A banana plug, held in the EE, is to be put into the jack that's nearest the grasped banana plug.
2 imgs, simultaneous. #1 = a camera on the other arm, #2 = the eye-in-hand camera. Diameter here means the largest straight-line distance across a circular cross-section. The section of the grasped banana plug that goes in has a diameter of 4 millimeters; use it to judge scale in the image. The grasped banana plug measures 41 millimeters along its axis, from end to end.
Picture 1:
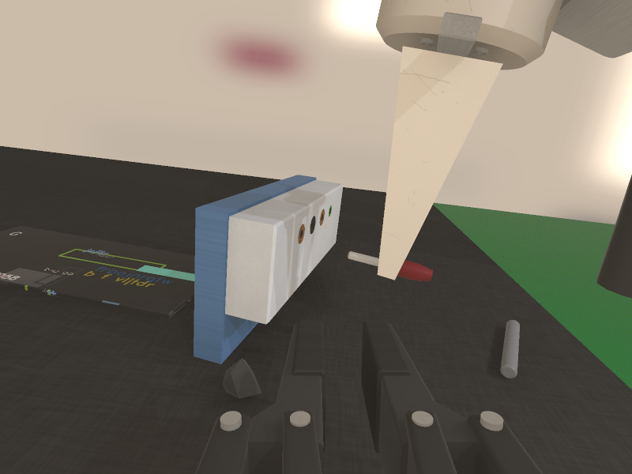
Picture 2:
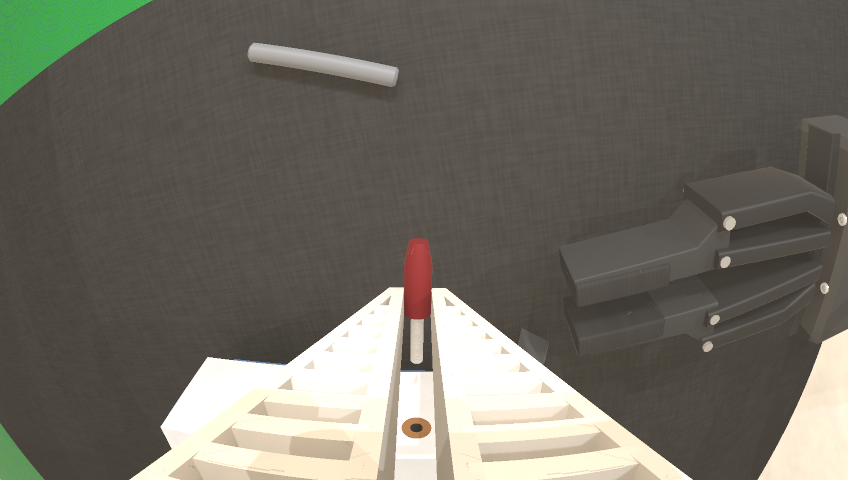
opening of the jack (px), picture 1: [301, 234]
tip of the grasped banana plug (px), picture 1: [348, 254]
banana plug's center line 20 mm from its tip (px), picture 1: [387, 264]
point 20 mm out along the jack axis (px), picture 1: [339, 241]
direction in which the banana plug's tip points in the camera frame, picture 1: [-0.95, -0.24, 0.22]
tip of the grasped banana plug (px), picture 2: [416, 361]
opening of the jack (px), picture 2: [416, 427]
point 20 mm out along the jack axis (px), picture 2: [417, 386]
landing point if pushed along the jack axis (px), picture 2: [415, 415]
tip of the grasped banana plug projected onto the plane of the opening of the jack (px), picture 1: [300, 245]
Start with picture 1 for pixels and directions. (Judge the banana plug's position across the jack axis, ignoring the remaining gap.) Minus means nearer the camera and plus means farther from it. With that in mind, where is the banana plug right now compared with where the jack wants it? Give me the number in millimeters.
+2.2 mm
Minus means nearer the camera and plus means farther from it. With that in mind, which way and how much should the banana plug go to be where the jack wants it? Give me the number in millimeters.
-2.2 mm
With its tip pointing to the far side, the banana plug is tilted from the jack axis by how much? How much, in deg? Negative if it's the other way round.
-1
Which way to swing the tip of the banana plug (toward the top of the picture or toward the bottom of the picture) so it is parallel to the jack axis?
down
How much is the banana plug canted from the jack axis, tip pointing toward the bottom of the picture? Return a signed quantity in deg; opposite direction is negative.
-3
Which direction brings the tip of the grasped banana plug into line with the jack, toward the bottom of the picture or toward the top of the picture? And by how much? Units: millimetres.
5.8 mm up
